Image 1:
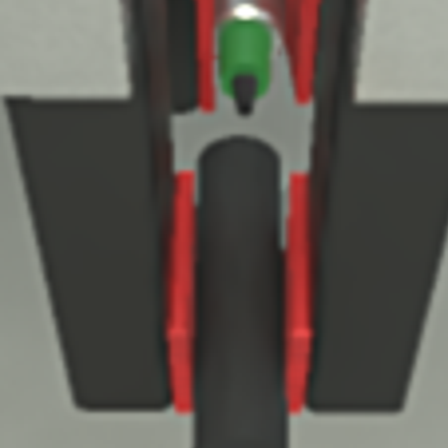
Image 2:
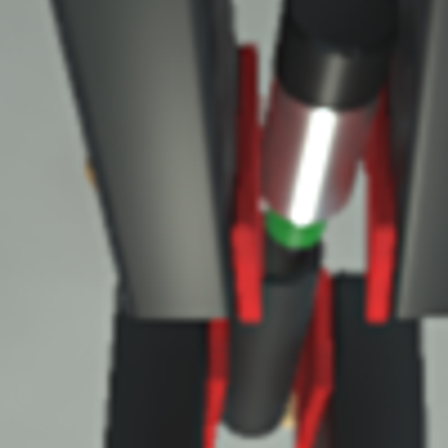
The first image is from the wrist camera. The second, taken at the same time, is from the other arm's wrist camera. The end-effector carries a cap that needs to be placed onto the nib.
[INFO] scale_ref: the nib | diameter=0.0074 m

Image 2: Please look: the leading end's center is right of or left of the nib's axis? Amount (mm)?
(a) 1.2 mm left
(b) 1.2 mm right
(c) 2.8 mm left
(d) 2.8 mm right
a
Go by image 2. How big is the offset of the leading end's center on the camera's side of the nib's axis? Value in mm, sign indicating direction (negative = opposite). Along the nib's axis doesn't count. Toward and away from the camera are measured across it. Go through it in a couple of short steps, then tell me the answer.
Image 2: leading end at [279, 246], nib at [290, 245]
Image 1: leading end at [239, 163], nib at [244, 110]
Let g be the gap along the axis, d the offset away from image 2's camera, and s the offset to the right in image 2
s ≈ -1.2 mm
In image 2 it looks 0.4 mm out along the axis: 0.55 g - 0.83 d - 0.01 s = 0.4
In image 1 it looks 6.5 mm out along the axis: 0.72 g + 0.69 d - 0.11 s = 6.5
Solving: g = 5.7 mm, d = 3.3 mm
Final answer: -3.3
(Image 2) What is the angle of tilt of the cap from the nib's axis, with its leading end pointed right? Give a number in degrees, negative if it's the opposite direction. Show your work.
Leading end at [279, 246]
30 mm back along its center line: [258, 363]
If it were straight, that would be at [255, 363]
The difference has a component of 3.1 px right
At about 7.23 px/mm, that's 3.1 / 7.23 = 0.4 mm
Its rear end leans asin(0.4 / 30) = 1° that way, so its leading end points left
Final answer: -1
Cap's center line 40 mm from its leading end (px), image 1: [240, 436]
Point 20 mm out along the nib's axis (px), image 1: [243, 234]
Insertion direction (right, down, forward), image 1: [0.01, -0.87, 0.50]
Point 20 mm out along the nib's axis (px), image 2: [271, 330]
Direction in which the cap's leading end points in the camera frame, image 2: [0.12, -0.47, -0.88]
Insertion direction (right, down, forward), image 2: [0.13, -0.47, -0.87]
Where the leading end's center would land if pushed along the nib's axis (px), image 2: [285, 219]
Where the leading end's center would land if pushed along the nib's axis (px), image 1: [239, 129]
